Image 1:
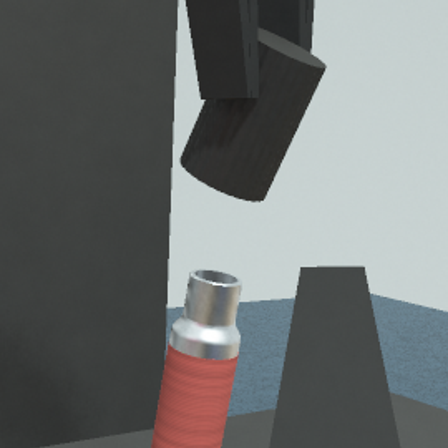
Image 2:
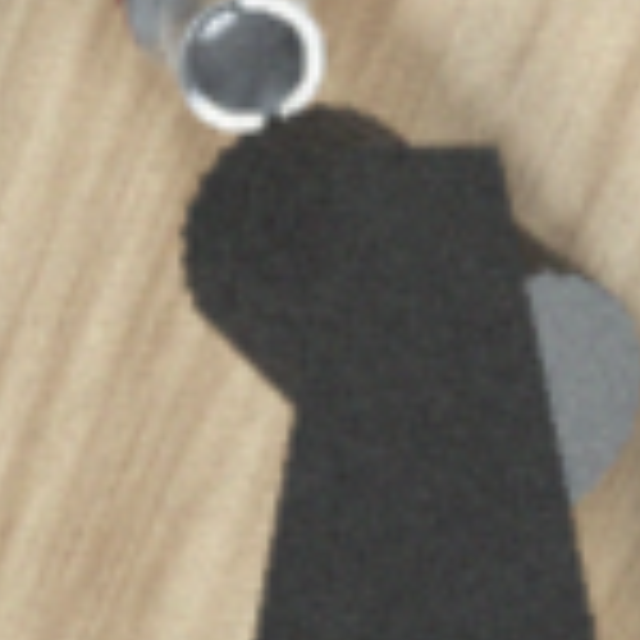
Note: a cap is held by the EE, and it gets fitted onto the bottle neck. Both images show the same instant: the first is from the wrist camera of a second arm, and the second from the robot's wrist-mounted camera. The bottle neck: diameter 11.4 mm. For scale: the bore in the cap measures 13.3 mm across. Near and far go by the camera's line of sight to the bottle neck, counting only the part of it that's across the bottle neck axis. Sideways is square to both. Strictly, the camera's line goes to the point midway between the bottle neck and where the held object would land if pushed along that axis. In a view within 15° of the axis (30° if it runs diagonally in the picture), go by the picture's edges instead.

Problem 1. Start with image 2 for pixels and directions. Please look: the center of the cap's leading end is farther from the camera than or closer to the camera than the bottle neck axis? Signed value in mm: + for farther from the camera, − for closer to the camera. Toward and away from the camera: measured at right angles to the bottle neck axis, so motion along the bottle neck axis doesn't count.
3

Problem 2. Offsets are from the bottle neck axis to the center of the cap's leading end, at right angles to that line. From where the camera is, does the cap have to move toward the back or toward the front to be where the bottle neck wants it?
front

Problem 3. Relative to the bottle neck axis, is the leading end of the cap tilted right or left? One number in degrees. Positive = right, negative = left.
-14

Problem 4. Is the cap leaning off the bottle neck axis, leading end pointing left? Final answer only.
yes
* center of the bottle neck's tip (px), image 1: (216, 276)
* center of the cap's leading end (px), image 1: (222, 178)
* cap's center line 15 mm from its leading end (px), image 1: (252, 112)
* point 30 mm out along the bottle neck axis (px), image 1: (241, 137)
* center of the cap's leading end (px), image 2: (300, 228)
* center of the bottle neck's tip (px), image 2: (251, 63)
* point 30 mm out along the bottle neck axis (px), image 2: (338, 239)
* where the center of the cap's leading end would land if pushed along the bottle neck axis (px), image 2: (242, 105)
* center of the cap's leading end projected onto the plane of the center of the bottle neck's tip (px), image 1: (205, 277)
